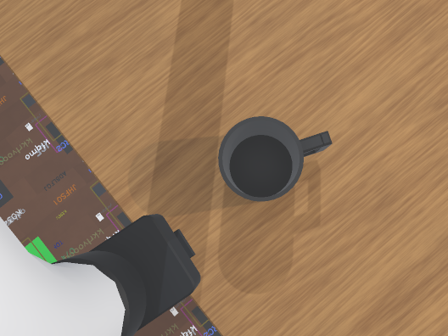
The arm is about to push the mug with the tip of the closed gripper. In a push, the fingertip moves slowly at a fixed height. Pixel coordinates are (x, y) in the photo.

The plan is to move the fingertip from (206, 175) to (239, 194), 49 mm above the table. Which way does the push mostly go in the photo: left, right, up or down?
right

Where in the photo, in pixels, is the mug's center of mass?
(267, 161)

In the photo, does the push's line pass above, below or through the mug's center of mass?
Below it

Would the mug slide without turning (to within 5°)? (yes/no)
no
